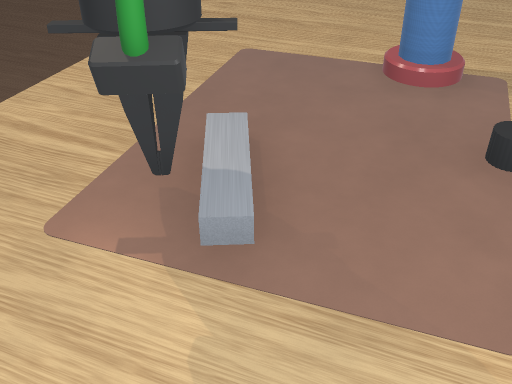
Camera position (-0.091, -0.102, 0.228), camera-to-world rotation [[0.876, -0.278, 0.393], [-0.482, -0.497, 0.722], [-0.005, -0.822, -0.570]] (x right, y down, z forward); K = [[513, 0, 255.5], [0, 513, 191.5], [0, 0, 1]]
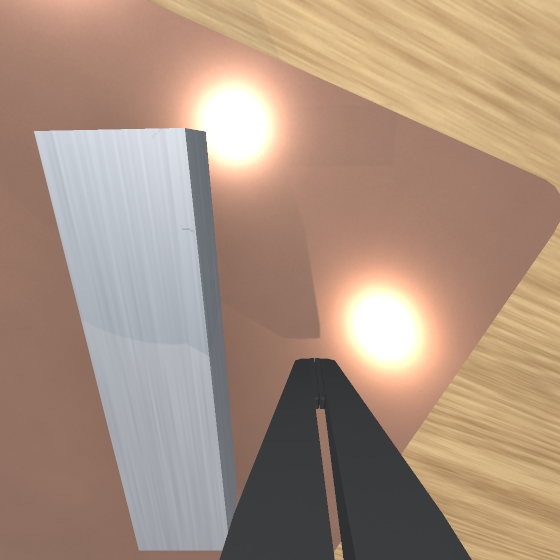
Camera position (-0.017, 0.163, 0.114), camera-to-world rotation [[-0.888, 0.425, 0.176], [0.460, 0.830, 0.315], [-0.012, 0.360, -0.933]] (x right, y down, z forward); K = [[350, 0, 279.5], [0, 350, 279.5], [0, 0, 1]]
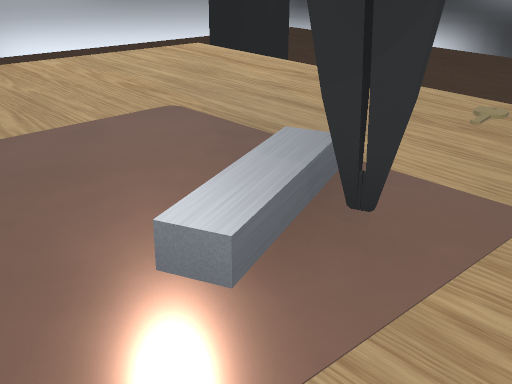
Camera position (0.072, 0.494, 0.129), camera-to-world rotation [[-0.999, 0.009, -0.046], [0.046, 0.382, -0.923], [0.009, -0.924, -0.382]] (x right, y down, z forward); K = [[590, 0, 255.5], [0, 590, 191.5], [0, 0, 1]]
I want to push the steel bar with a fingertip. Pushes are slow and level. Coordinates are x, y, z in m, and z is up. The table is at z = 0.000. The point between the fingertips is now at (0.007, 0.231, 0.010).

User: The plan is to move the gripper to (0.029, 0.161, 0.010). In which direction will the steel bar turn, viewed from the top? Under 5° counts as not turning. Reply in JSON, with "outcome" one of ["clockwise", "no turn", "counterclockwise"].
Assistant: {"outcome": "counterclockwise"}

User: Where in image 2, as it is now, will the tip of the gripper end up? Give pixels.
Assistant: (145, 212)

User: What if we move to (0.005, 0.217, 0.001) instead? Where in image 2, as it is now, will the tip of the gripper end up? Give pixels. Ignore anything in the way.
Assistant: (300, 316)

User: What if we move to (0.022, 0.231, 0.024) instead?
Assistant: (274, 405)

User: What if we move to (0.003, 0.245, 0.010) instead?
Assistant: (340, 388)
